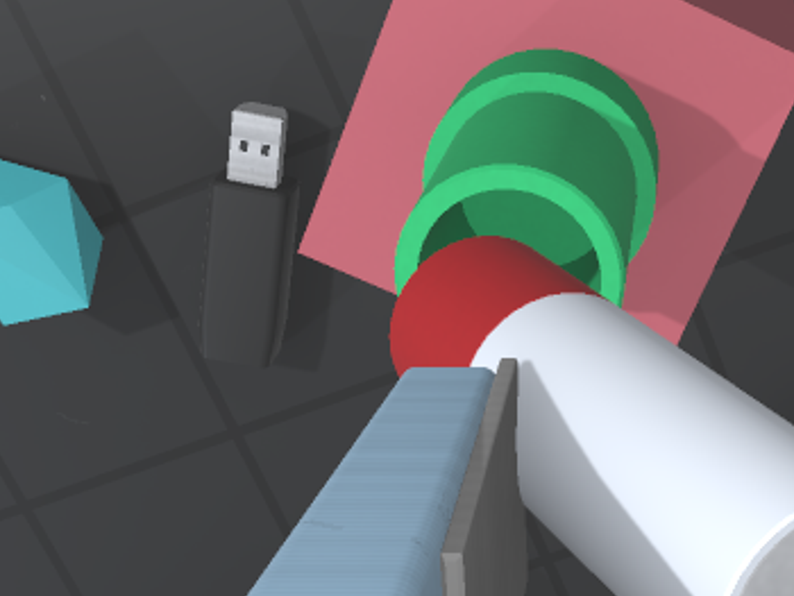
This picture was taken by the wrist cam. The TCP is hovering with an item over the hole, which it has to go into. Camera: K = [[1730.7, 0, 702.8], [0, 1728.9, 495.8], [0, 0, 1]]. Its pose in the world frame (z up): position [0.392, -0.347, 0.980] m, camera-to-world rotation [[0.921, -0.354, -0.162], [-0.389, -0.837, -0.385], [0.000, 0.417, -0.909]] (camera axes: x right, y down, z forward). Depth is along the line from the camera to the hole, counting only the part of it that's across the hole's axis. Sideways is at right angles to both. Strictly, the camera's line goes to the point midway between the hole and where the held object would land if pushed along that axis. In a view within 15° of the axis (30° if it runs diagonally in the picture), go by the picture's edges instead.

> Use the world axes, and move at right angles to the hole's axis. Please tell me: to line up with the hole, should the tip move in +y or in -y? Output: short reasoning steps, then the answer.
Move right ≈ 1.0 mm, along [0.72, -0.69, 0.00]
Move away from the camera ≈ 4.1 mm, along [-0.69, -0.72, 0.00]
y: 1.0 × -0.69 + 4.1 × -0.72 = -3.6 mm
So: -y
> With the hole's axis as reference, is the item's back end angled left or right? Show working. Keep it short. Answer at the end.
Tip at (479, 327)
30 mm back along its center line: (661, 476)
If it were straight, that would be at (419, 493)
The difference has a component of 224.5 px right
At about 16.62 px/mm, that's 224.5 / 16.62 = 13.5 mm
Its back end leans asin(13.5 / 30) = 27° that way, so its tip points left
So: right
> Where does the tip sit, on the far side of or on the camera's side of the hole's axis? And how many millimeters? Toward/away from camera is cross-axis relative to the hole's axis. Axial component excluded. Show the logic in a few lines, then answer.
Tip at (479, 327), hole at (509, 279)
Gap along the axis ≈ 25.2 mm
Pushed straight in, it lands at (512, 233)
Its miss has a component of 44.5 px towards the camera
Scale that way ≈ 10.76 px/mm
Offset = 44.5 / 10.76 = 4.1 mm
So: 4.1 mm to the camera's side
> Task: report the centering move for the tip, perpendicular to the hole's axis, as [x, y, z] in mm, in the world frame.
[-2.1, -3.7, 0.0]
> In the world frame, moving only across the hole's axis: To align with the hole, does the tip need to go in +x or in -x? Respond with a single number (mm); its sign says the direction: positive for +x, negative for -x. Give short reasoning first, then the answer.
Move right ≈ 1.0 mm, along [0.72, -0.69, 0.00]
Move away from the camera ≈ 4.1 mm, along [-0.69, -0.72, 0.00]
x: 1.0 × 0.72 + 4.1 × -0.69 = -2.1 mm
So: -2.1
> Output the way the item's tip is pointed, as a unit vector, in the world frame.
[-0.43, 0.20, -0.88]
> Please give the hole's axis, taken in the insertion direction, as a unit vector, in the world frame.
[0.00, 0.00, -1.00]
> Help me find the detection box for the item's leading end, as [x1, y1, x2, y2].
[387, 234, 566, 415]
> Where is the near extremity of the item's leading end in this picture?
(503, 236)
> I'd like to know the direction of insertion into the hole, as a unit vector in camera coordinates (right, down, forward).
[0.00, -0.42, 0.91]
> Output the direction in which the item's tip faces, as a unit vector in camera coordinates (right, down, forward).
[-0.48, -0.38, 0.79]
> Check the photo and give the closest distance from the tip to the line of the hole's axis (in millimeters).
4.3
